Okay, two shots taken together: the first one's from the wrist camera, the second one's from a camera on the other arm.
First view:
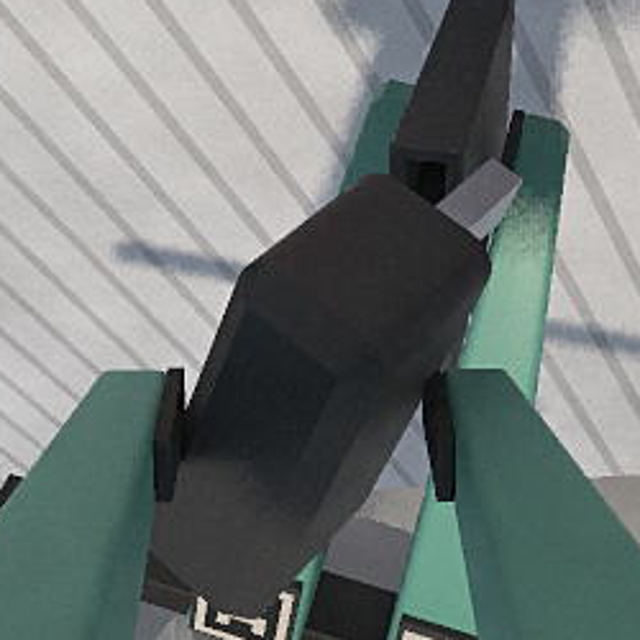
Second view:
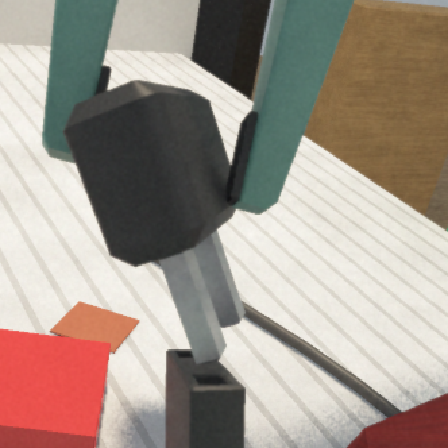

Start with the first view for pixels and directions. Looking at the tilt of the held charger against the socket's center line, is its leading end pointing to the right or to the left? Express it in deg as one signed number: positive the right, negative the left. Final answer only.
+20

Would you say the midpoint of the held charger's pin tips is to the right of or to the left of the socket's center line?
Right

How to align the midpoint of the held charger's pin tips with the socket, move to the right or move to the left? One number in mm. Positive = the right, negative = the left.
-3.7

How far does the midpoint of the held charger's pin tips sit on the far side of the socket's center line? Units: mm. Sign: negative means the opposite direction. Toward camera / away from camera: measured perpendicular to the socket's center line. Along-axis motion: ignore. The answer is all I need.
-5.7

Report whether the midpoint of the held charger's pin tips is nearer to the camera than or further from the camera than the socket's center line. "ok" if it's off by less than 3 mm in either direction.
Nearer

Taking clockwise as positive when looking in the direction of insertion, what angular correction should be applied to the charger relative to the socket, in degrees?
-21°

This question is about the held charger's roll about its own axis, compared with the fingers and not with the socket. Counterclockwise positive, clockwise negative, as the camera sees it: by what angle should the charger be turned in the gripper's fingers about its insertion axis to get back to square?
21°

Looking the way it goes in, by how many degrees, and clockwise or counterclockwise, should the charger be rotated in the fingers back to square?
It should be rotated 21° counterclockwise back to square.

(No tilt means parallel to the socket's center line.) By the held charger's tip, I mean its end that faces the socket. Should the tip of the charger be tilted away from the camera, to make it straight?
Yes

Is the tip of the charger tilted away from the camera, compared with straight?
No

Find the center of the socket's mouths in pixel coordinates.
(421, 272)

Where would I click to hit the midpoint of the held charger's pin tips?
(460, 258)

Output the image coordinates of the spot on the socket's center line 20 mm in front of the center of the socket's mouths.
(388, 375)

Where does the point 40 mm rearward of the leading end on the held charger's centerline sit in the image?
(246, 460)

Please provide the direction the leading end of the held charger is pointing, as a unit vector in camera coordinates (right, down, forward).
[0.58, -0.37, 0.73]

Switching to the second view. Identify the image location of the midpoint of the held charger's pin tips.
(224, 338)

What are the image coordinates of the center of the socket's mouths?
(200, 365)

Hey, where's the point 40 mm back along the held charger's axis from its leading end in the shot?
(143, 108)

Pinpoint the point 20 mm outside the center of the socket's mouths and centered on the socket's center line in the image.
(202, 243)

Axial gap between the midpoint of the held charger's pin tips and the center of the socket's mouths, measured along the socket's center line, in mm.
3.7 mm

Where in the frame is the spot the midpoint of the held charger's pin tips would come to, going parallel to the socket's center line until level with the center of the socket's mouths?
(223, 359)

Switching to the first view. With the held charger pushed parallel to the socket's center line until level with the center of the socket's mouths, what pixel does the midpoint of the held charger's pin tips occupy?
(465, 241)

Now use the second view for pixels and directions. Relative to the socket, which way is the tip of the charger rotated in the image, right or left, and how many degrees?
Right, 20 degrees
